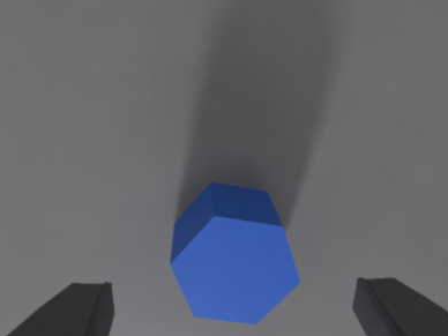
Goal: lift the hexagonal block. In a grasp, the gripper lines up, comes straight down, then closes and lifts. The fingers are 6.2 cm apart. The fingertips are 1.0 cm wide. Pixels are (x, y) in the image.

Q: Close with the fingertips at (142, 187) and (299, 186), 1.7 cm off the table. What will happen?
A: A finger catches its edge, and pushes it aside.
